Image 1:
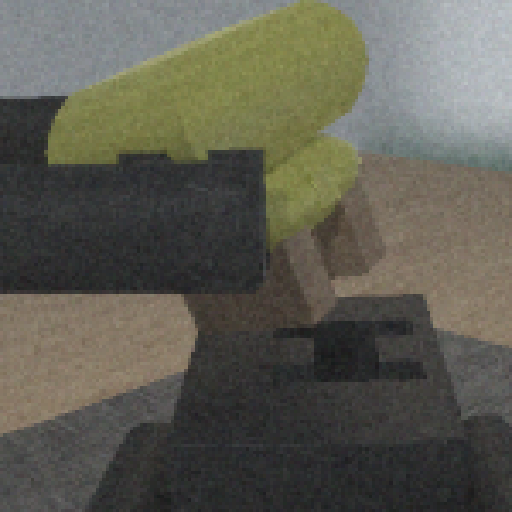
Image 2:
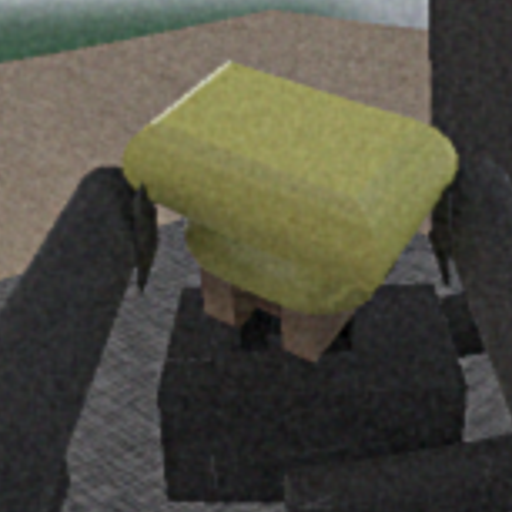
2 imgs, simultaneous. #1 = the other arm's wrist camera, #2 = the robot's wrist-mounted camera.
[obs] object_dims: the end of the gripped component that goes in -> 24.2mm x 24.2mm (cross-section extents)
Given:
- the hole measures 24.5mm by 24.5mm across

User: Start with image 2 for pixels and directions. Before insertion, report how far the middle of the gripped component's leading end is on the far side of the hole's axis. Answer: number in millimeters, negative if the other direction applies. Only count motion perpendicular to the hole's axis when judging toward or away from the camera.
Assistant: -8
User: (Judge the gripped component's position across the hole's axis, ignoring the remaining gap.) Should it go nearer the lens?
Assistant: No
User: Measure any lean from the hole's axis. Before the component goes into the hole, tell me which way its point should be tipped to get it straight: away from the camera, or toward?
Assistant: Toward
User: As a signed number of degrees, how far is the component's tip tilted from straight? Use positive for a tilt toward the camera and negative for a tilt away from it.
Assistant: -19°
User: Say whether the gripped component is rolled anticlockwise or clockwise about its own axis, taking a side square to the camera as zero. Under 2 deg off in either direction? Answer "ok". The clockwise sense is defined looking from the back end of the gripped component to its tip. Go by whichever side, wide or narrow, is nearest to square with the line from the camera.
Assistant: clockwise
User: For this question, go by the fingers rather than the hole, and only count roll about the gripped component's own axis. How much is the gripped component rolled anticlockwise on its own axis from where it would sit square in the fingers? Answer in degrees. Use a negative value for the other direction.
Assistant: -32
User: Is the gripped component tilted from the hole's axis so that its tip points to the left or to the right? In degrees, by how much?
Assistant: right, 1 deg
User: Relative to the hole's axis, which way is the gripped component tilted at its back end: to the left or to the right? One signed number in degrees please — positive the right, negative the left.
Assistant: -1
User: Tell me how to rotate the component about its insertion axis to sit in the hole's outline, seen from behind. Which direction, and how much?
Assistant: Counterclockwise, 32 degrees
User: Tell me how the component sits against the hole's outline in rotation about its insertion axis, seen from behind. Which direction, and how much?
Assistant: Clockwise, 32 degrees
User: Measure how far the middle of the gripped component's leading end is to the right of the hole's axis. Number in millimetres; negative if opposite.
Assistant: 0
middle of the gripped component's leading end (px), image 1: (295, 295)
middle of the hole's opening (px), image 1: (345, 349)
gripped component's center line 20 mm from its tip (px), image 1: (250, 187)
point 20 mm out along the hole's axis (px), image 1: (344, 238)
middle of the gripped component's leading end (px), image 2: (293, 300)
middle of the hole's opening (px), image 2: (294, 322)
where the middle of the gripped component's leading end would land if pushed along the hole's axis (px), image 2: (293, 342)
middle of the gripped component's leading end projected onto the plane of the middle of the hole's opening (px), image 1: (296, 350)
